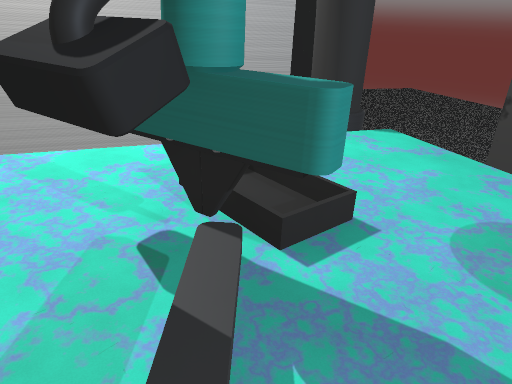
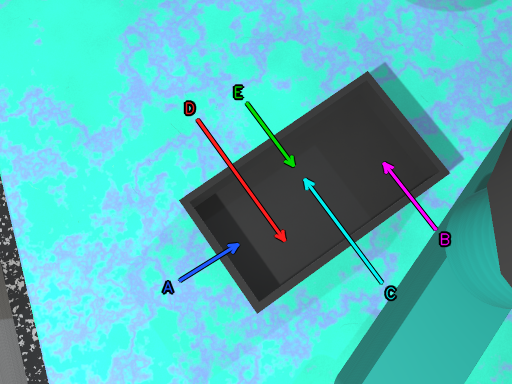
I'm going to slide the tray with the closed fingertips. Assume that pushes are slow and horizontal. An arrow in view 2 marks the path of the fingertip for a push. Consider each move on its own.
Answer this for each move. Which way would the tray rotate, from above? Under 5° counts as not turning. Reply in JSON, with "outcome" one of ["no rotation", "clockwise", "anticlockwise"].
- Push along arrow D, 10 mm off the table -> {"outcome": "anticlockwise"}
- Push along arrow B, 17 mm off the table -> {"outcome": "anticlockwise"}
